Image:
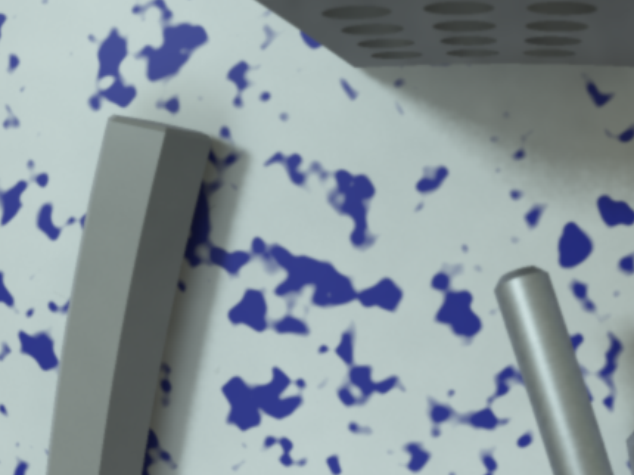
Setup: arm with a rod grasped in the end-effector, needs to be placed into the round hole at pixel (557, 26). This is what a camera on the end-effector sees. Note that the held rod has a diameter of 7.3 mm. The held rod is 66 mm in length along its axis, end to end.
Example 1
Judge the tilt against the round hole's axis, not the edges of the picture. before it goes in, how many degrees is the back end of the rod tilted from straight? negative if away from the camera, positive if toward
+16.6°
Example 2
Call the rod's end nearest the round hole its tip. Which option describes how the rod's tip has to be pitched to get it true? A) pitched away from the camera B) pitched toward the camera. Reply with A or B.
B
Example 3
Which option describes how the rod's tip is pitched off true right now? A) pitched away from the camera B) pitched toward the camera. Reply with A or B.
A
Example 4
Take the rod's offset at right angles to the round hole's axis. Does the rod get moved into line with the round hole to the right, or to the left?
right
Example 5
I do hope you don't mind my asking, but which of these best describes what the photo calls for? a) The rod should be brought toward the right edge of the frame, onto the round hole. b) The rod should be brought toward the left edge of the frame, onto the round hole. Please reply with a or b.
a
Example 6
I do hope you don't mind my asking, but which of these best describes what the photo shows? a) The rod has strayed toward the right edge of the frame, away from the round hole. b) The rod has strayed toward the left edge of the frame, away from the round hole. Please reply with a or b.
b
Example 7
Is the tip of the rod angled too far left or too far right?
Too far left
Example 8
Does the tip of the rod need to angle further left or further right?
Further right
